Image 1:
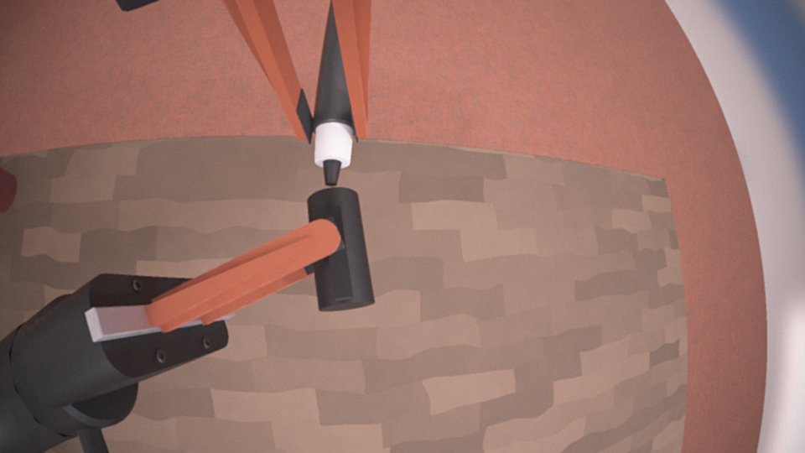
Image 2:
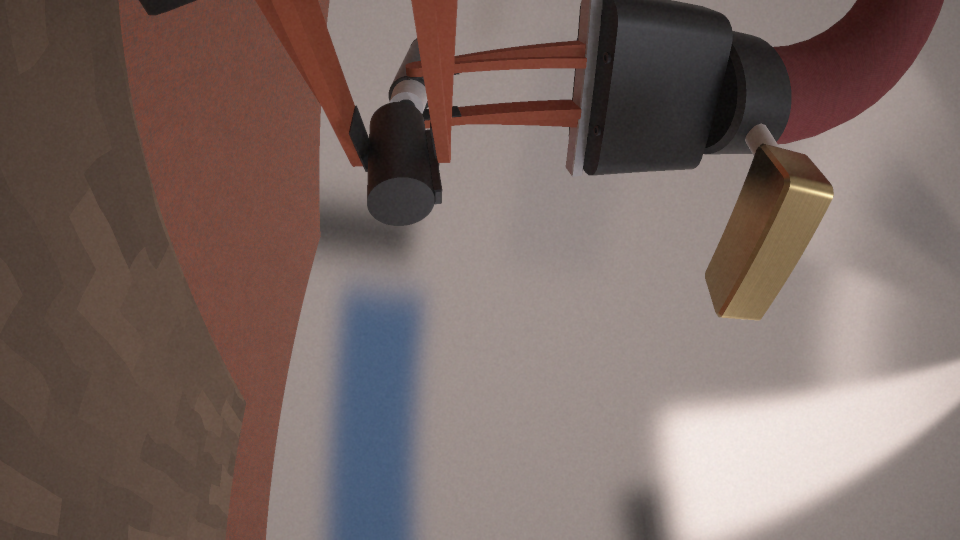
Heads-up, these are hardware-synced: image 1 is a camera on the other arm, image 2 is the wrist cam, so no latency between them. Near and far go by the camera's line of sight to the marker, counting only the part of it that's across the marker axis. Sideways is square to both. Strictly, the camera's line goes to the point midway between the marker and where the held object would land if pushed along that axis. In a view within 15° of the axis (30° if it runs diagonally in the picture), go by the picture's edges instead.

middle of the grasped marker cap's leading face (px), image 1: [332, 198]
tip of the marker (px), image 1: [330, 184]
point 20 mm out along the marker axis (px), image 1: [328, 237]
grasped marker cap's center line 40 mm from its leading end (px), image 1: [346, 305]
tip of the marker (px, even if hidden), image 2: [403, 117]
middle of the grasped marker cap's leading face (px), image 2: [397, 124]
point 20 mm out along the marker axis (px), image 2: [395, 141]
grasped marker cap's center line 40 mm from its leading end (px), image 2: [400, 201]
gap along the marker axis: 5.0 mm
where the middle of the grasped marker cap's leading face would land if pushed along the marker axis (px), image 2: [398, 119]
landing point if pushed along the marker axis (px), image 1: [333, 186]
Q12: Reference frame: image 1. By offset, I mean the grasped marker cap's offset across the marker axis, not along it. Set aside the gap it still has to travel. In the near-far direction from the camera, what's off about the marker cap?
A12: It's too far from the camera.
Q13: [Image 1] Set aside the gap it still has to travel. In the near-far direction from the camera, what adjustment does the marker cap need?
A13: Move it nearer the camera.
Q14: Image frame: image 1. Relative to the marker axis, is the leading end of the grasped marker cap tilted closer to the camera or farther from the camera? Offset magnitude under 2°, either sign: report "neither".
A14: farther
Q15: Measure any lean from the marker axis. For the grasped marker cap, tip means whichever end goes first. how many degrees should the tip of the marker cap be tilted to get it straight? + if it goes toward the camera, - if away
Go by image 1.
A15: +9.7°
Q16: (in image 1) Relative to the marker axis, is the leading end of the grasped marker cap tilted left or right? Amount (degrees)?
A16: left, 8.3°
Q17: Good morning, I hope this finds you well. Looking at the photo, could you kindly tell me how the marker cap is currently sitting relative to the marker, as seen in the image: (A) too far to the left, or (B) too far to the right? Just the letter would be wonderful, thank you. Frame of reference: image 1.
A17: B
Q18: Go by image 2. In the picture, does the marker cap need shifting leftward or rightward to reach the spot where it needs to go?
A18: It needs shifting rightward.
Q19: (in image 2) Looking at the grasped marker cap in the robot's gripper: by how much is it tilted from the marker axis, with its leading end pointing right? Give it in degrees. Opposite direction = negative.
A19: -11.0
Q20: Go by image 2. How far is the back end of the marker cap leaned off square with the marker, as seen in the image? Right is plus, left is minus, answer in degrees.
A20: 11.0°
